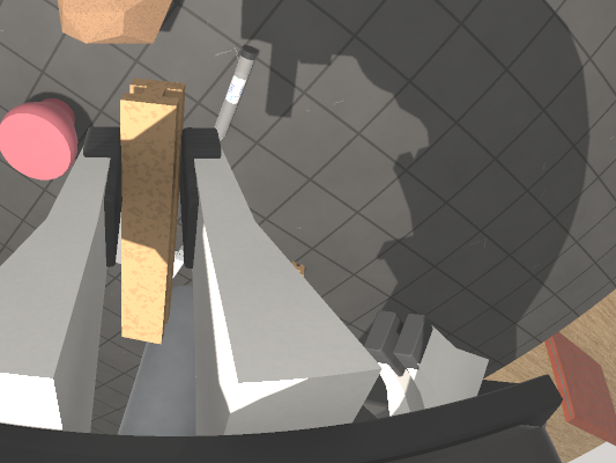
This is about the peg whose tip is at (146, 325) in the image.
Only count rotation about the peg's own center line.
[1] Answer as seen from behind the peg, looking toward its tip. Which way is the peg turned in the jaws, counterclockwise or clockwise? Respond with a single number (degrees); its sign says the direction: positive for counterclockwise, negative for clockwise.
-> -12
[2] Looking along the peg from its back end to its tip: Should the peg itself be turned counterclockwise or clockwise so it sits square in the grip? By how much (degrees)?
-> 12 degrees counterclockwise
